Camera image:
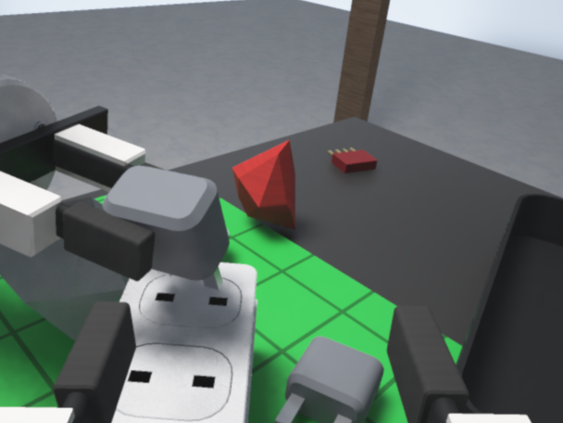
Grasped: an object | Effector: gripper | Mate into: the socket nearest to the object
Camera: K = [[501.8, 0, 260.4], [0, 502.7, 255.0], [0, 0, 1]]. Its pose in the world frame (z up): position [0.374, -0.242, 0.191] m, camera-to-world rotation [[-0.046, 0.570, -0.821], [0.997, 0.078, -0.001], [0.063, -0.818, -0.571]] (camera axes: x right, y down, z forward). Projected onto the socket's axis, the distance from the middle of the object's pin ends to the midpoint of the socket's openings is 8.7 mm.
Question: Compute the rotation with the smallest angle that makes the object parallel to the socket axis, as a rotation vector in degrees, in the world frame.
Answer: [-9, -18, 0]
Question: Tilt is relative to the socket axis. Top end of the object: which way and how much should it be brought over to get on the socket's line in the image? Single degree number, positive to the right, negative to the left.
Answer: 12°
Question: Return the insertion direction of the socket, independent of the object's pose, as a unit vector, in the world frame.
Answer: [0.00, 0.00, -1.00]
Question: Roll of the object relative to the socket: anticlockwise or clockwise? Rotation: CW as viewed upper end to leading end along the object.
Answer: clockwise
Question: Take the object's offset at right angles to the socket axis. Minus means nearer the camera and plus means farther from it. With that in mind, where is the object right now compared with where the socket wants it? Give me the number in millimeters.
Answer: +2.9 mm
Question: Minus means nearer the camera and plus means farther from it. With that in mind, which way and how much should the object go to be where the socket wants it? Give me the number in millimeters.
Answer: -2.9 mm
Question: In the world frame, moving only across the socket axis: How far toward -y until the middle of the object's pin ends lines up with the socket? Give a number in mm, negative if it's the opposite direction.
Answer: -0.9
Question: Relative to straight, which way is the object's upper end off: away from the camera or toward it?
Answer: Its upper end is off toward the camera.
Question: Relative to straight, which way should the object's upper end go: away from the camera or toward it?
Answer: Its upper end should go away from the camera.
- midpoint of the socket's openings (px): (191, 299)
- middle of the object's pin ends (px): (190, 278)
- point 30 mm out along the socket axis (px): (190, 238)
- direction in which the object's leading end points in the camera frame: [0.11, 0.61, 0.78]
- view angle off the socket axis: 50°
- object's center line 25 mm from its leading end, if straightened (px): (188, 226)
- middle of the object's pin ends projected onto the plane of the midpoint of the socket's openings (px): (190, 294)
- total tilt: 20°
